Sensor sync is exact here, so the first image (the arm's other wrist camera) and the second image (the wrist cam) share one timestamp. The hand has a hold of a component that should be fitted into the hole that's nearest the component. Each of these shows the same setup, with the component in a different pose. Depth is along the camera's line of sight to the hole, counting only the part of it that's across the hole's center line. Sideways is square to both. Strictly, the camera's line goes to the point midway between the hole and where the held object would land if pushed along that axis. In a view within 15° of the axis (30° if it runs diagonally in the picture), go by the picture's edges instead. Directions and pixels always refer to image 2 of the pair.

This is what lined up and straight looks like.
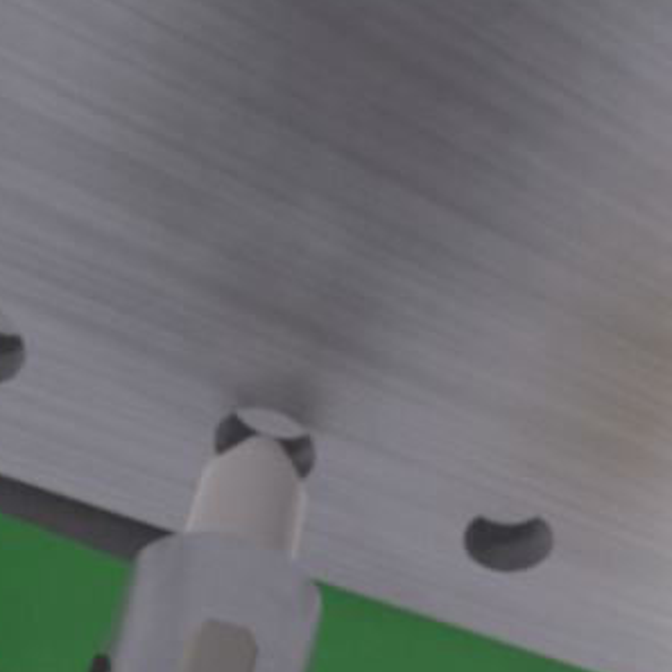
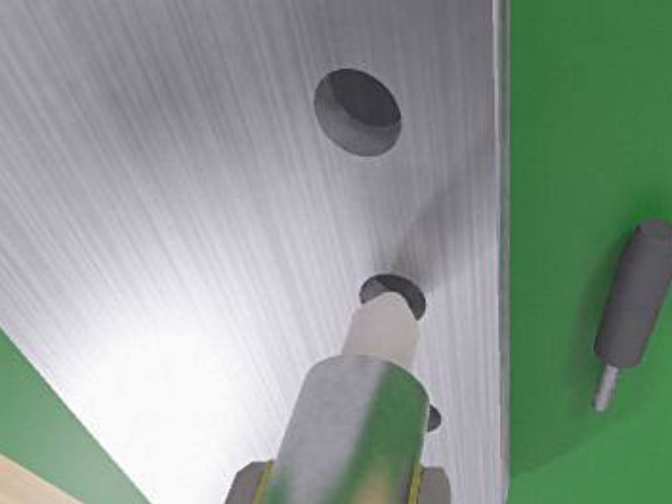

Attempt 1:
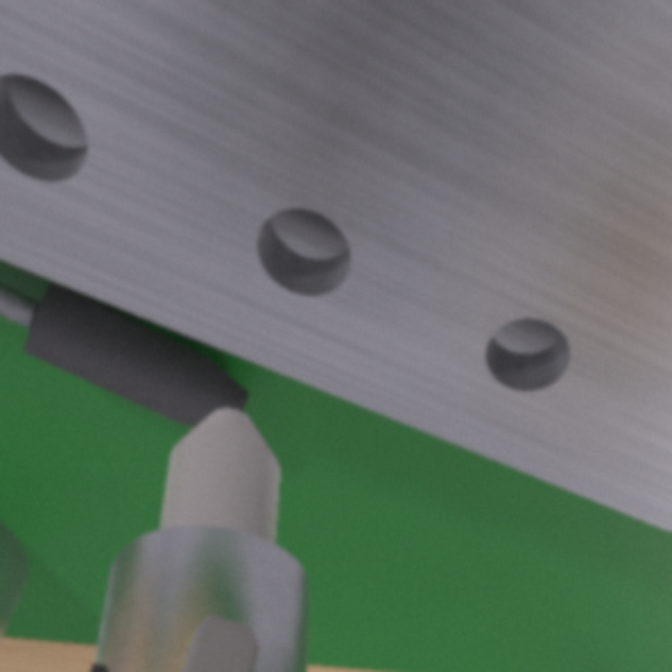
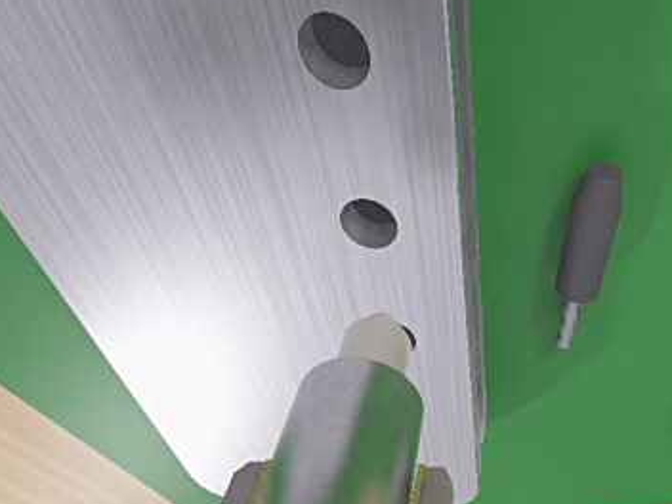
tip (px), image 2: (383, 322)
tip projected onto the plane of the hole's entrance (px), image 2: (406, 236)
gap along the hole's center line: 22.5 mm

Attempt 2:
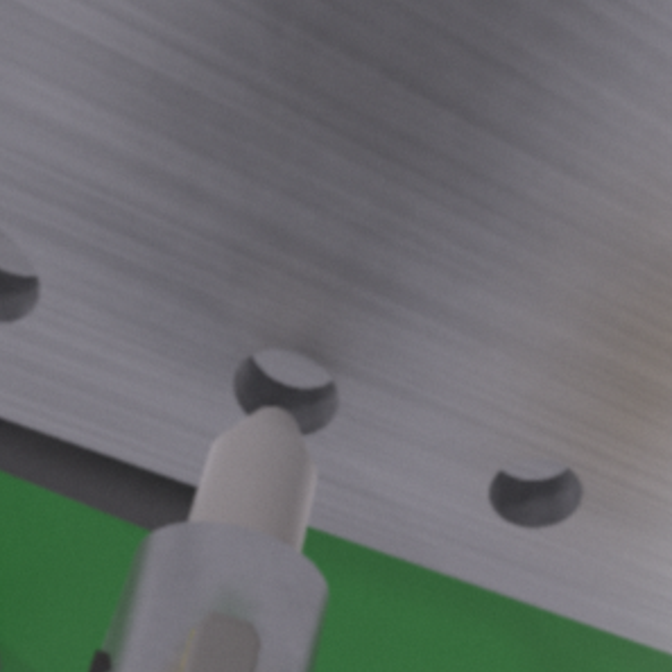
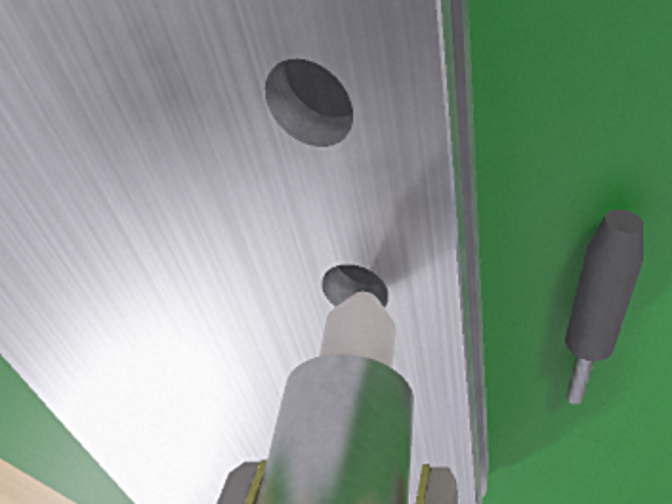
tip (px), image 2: (365, 302)
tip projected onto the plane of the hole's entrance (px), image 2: (368, 292)
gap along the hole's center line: 2.2 mm
